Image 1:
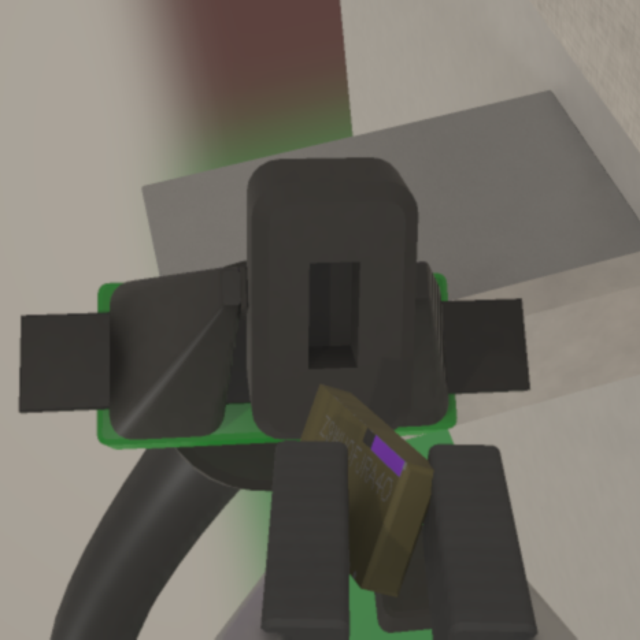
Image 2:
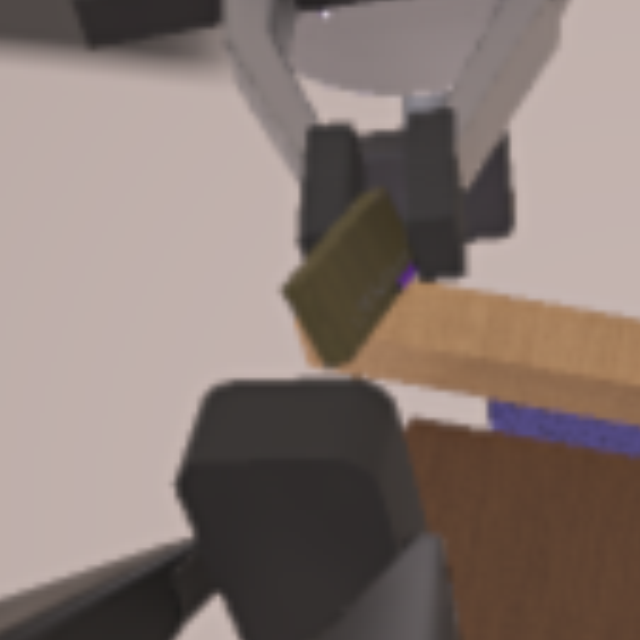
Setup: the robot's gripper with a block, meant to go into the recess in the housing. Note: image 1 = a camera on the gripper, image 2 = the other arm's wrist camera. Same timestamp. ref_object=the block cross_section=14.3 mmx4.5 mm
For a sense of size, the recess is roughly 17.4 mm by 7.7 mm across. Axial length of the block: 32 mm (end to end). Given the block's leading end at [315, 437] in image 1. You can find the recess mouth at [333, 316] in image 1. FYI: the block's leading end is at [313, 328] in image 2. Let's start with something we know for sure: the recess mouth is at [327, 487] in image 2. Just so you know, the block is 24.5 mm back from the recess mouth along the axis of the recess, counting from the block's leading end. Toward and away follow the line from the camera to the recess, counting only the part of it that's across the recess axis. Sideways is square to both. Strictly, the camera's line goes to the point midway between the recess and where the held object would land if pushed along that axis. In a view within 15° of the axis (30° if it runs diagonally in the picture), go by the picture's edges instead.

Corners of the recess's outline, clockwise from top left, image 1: [309, 263], [360, 261], [357, 367], [308, 369]
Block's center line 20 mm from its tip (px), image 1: [365, 491]
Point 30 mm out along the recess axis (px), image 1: [363, 409]
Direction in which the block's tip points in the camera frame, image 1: [-0.31, -0.08, 0.95]
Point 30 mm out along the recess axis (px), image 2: [364, 337]
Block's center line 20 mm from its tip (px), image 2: [365, 262]
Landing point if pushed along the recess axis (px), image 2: [277, 452]
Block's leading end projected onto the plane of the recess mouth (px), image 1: [298, 358]

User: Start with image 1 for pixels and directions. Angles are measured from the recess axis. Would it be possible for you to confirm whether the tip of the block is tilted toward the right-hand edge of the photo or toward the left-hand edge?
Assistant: It is tilted toward the left-hand edge.

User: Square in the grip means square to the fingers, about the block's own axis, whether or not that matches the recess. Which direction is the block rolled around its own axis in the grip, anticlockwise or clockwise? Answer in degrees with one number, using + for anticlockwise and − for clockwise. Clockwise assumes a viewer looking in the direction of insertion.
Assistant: -19

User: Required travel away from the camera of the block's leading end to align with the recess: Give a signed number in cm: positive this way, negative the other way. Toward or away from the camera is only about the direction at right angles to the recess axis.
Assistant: -0.52

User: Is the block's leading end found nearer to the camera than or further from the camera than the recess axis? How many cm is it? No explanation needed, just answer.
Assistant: 0.52 cm further

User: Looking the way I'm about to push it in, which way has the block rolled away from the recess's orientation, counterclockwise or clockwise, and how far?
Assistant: Clockwise, 22°.

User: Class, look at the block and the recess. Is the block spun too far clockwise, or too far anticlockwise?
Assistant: clockwise

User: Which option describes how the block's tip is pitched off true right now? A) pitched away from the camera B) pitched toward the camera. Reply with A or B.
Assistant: A

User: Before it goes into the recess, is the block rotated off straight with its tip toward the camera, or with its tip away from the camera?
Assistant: It's rotated with its tip away from the camera.
